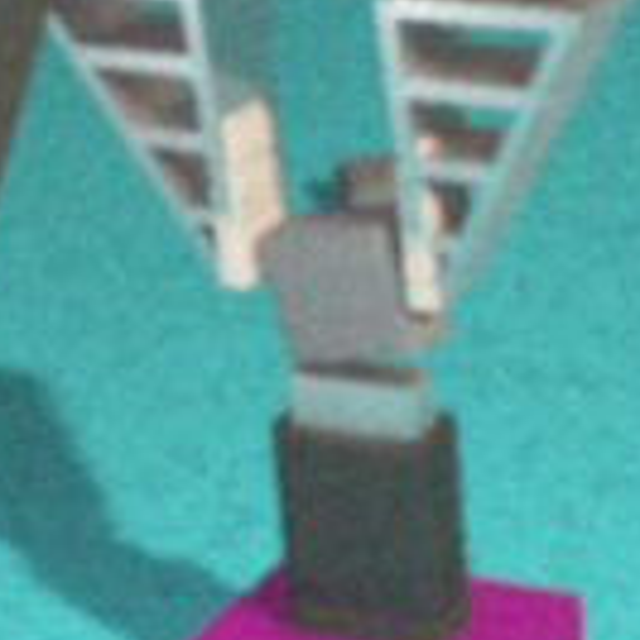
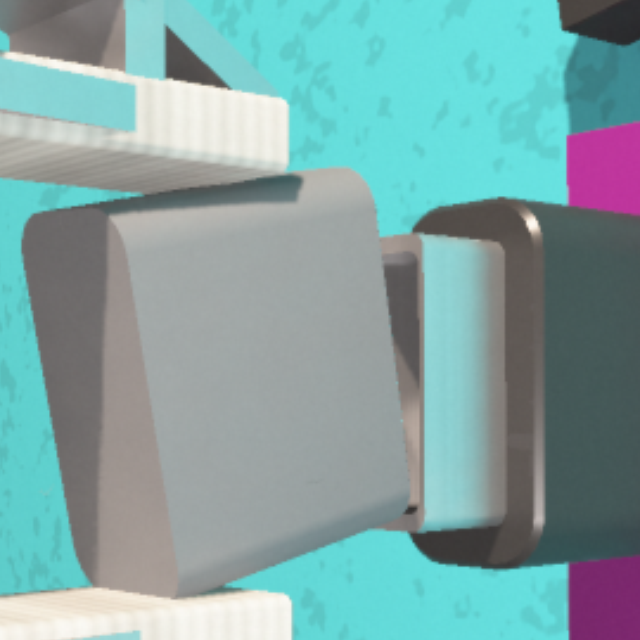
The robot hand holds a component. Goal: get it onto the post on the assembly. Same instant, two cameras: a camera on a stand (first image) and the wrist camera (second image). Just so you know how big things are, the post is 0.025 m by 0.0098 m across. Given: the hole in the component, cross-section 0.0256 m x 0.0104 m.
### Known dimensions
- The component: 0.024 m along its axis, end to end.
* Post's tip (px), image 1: (359, 370)
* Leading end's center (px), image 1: (372, 345)
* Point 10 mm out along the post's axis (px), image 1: (355, 318)
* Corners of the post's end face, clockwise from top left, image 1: (283, 372), (310, 351), (435, 368), (410, 390)
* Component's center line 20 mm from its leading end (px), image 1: (340, 239)
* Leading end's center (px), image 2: (337, 346)
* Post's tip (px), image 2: (383, 383)
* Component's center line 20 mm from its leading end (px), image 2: (139, 399)
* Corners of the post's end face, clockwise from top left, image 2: (345, 242), (423, 230), (425, 533), (346, 527)
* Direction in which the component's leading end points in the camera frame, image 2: [0.74, -0.24, 0.63]
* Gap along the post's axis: 5.3 mm
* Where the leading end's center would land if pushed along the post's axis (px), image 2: (384, 348)
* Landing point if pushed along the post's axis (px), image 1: (374, 373)
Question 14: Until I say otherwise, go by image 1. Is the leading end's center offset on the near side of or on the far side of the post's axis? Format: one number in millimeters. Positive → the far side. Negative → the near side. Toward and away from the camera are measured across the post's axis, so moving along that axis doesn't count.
-1.6
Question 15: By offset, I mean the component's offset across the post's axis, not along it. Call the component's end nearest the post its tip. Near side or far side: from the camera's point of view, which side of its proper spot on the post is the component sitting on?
Near side
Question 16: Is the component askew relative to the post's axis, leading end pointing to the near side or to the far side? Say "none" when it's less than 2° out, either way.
Near side
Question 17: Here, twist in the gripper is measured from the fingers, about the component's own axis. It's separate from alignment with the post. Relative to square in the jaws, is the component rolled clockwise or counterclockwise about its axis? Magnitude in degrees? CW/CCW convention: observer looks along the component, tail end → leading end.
Clockwise, 4°
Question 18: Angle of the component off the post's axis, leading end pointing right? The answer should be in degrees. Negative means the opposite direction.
11
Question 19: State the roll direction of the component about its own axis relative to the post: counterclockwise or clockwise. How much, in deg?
Clockwise, 4°
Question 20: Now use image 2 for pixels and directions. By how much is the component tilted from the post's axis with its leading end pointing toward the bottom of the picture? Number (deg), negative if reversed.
-13
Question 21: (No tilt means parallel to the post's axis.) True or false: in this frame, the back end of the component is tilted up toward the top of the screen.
False
